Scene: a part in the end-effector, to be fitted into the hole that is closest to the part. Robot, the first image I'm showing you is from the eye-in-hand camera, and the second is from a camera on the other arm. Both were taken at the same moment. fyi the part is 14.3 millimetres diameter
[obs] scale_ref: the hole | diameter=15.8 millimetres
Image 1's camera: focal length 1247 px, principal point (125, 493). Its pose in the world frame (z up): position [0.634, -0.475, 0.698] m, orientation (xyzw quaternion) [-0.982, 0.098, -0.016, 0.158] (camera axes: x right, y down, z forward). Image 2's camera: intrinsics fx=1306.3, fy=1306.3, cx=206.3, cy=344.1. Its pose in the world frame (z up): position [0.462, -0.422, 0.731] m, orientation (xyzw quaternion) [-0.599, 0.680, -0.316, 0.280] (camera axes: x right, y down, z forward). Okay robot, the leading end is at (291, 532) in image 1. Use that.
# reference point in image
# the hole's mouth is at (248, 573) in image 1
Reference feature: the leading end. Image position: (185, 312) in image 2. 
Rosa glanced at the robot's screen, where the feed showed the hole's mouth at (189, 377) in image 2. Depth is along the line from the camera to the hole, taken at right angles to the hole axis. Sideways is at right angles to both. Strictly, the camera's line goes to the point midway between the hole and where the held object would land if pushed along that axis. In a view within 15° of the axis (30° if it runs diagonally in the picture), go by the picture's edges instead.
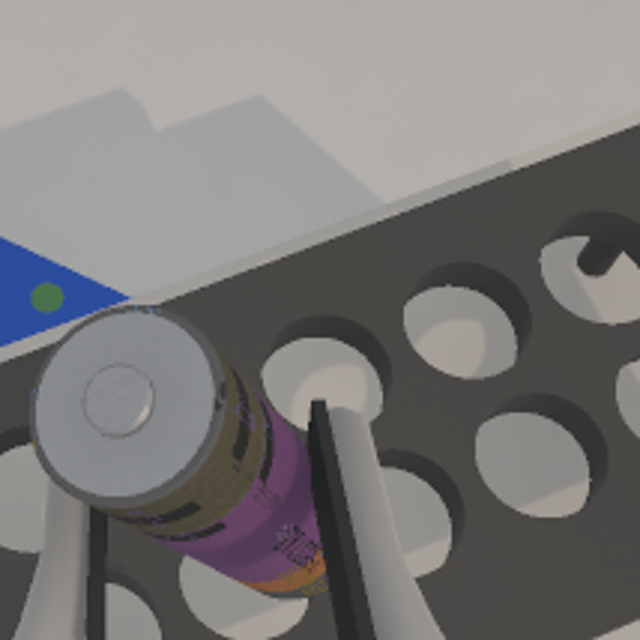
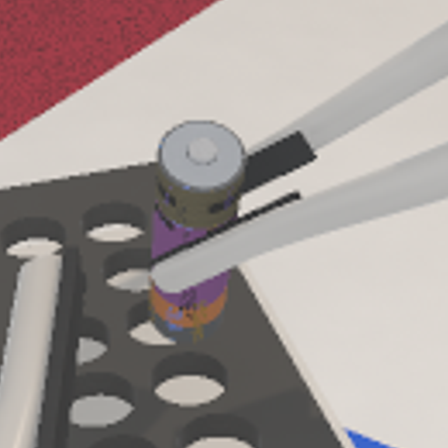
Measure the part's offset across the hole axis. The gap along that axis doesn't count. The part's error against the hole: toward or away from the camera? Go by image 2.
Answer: Away
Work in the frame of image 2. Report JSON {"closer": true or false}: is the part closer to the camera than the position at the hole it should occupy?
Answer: {"closer": false}
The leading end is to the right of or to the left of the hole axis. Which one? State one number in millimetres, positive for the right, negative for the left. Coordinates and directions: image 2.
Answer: 0
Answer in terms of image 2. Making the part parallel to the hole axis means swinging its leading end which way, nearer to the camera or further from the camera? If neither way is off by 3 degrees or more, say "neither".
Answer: nearer
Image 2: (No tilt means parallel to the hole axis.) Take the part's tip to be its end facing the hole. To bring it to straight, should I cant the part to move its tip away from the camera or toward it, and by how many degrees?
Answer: Tip toward the camera, 21.0°
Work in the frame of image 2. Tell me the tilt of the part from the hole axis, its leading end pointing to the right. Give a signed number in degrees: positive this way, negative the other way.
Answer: -3.5
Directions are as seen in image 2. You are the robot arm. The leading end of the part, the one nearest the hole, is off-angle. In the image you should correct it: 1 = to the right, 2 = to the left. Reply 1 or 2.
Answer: 1
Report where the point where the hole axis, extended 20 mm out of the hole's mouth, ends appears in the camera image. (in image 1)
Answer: (266, 522)
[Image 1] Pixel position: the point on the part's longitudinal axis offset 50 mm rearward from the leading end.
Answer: (122, 403)
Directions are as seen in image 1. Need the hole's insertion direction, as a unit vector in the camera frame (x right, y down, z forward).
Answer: [0.00, 0.31, 0.95]
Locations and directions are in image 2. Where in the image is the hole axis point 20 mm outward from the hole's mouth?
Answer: (187, 298)
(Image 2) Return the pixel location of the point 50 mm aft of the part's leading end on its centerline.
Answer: (202, 154)
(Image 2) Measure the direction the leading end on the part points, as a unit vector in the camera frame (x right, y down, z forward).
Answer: [-0.07, 0.48, 0.87]
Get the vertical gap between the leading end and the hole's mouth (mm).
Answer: 14 mm
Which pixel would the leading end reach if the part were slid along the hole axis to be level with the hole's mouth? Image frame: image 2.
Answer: (186, 366)
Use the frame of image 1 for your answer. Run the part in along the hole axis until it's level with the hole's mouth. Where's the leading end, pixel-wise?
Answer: (276, 566)
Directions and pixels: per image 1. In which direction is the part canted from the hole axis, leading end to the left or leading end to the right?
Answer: right
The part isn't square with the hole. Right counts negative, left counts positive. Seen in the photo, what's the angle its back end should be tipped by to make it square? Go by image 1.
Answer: -16.6°
